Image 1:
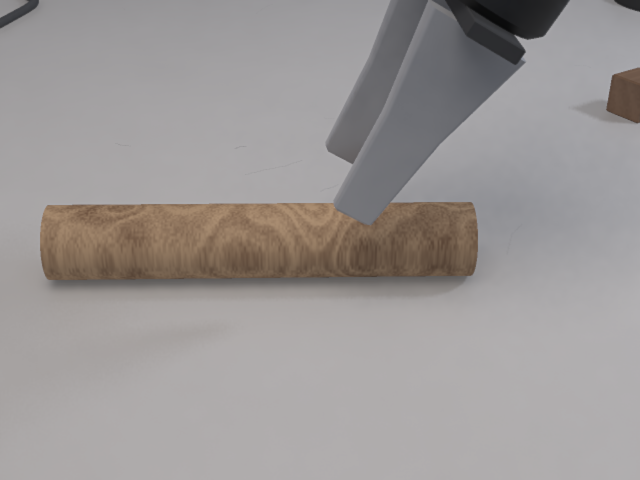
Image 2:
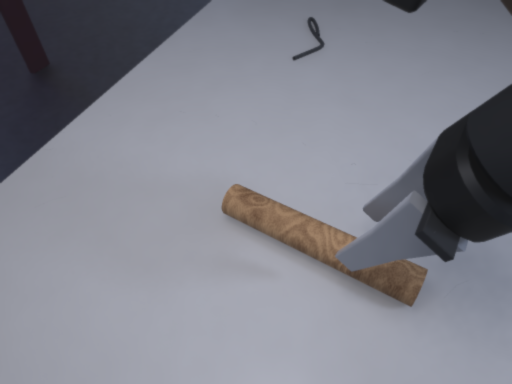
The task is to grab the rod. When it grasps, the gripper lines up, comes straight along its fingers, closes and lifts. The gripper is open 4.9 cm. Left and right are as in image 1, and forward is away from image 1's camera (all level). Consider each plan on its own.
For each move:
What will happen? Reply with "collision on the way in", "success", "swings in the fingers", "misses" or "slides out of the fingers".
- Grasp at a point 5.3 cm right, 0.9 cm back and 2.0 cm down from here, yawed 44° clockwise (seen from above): slides out of the fingers
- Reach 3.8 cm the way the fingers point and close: success
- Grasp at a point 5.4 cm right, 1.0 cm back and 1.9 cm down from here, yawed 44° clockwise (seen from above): slides out of the fingers
